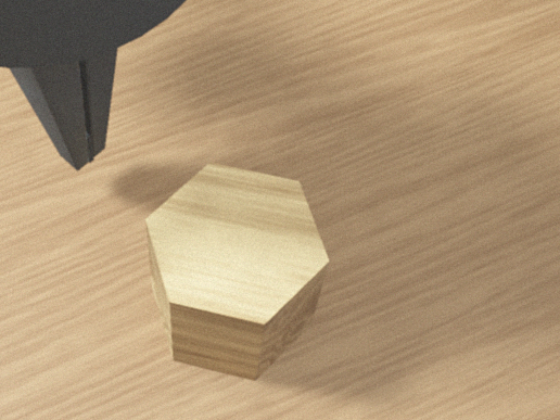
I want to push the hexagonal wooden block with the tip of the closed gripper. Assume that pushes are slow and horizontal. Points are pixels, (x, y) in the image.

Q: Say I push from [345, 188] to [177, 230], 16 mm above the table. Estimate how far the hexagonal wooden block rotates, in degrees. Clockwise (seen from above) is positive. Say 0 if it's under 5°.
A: -53
